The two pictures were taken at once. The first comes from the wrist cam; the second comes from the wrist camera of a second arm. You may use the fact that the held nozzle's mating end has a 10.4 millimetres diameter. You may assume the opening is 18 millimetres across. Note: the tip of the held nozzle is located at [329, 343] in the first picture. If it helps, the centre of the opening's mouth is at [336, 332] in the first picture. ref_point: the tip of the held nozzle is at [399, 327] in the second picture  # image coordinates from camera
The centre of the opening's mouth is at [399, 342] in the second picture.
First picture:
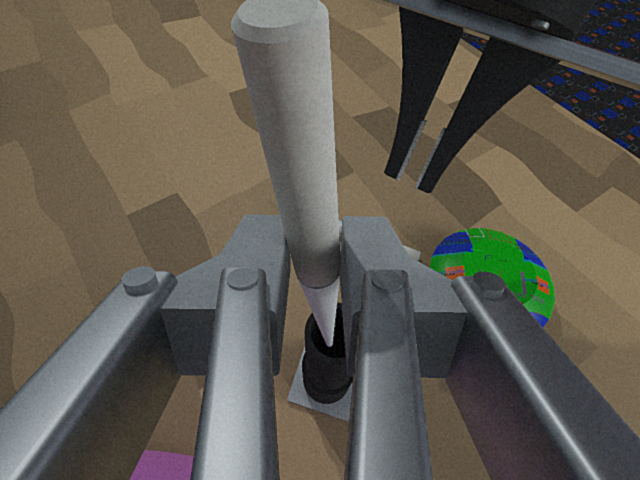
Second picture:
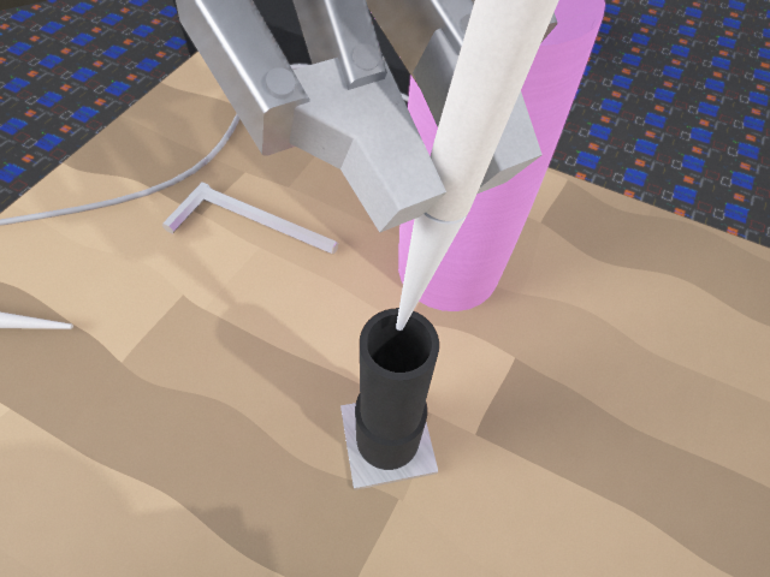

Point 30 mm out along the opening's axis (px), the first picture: [342, 300]
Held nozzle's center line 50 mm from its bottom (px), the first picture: [318, 273]
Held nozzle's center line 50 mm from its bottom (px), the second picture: [441, 210]
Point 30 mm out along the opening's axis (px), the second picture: [406, 283]
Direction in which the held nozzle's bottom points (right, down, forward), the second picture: [-0.14, 0.53, 0.84]
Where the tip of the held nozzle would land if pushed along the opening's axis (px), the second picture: [399, 327]
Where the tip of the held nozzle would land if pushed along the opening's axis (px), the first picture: [329, 343]
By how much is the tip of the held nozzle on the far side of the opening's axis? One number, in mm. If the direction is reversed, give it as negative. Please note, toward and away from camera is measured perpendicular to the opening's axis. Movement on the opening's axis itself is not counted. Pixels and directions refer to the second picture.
4.7
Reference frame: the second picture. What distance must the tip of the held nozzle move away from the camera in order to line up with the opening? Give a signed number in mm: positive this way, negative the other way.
-4.7
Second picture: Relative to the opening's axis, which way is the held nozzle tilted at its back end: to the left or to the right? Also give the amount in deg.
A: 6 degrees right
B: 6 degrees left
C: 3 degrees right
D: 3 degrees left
A
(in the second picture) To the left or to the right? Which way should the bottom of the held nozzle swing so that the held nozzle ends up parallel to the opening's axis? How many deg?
Right, 6 degrees
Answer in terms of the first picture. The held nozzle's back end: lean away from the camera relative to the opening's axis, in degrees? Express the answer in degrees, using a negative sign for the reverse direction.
2
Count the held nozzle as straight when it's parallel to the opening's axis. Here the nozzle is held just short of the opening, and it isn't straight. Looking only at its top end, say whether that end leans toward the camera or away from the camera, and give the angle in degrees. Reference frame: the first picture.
Away from the camera, 2°
